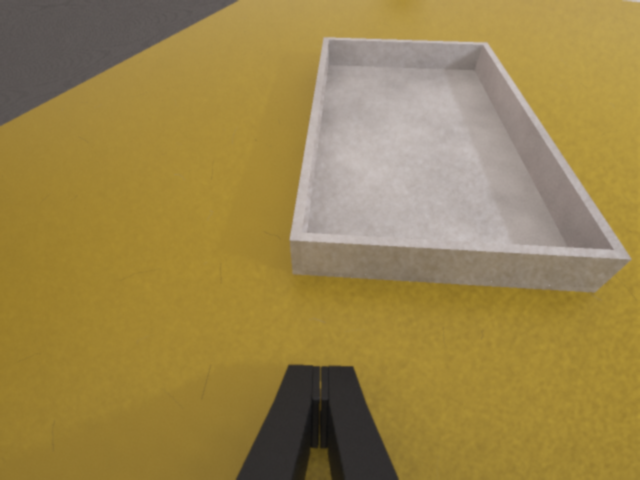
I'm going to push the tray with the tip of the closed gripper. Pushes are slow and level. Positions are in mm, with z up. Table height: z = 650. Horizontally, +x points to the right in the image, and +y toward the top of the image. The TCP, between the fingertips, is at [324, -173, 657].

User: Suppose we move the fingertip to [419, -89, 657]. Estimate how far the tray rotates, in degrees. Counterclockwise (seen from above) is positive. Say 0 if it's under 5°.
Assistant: 21

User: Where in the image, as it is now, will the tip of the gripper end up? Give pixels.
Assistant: [524, 201]
